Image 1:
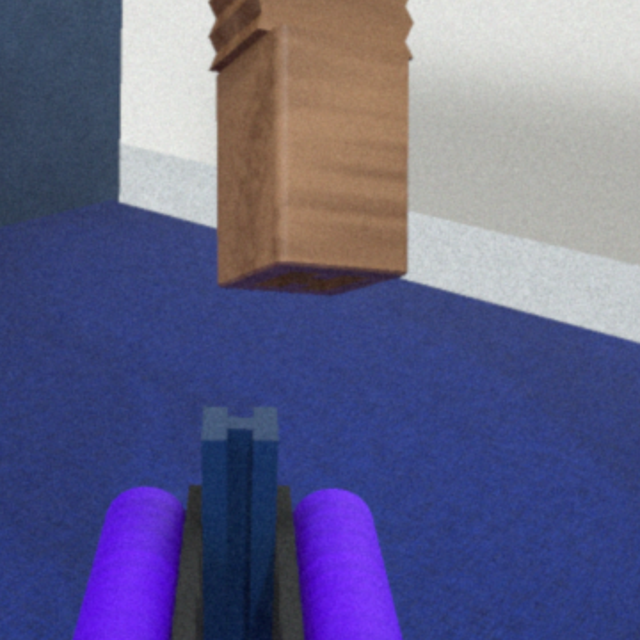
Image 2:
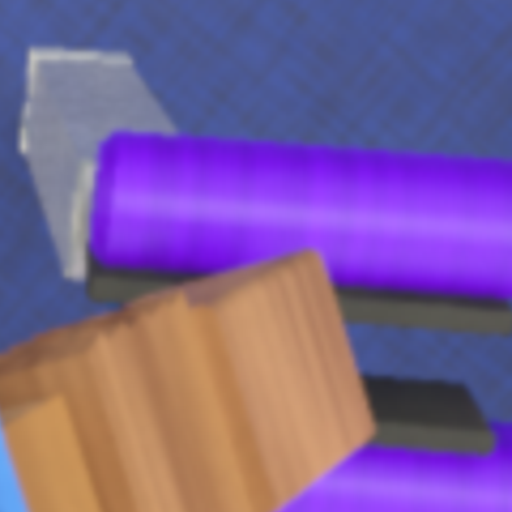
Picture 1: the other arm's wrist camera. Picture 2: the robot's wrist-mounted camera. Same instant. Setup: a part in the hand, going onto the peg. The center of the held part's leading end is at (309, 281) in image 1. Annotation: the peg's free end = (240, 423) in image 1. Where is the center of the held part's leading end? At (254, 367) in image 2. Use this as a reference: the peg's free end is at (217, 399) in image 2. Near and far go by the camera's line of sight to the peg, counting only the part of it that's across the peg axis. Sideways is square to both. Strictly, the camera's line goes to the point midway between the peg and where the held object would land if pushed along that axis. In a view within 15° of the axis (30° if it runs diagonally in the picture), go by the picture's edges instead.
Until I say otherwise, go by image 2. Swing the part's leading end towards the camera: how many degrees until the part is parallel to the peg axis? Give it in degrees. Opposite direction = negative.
15
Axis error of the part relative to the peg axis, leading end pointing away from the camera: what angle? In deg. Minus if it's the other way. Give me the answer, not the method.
15
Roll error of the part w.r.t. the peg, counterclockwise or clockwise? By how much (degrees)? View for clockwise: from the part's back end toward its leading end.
26 degrees counterclockwise
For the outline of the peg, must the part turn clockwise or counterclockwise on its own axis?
clockwise
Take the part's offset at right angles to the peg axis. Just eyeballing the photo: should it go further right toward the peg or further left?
It should go further left.
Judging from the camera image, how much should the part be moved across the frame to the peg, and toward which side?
4 mm toward the left
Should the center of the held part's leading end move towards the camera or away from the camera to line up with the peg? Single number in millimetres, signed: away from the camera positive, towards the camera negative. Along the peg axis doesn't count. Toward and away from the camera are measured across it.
6
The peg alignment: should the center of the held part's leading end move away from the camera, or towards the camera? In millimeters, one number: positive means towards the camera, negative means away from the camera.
-6
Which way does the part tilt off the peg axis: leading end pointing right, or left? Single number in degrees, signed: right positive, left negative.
24
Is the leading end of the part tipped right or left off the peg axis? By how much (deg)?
24 degrees right
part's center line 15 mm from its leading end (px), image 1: (309, 128)
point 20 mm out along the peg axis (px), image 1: (242, 238)
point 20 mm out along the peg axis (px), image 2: (254, 475)
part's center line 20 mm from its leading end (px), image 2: (151, 433)
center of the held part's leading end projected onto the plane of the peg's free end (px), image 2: (225, 315)
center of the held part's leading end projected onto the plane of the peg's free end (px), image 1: (303, 422)
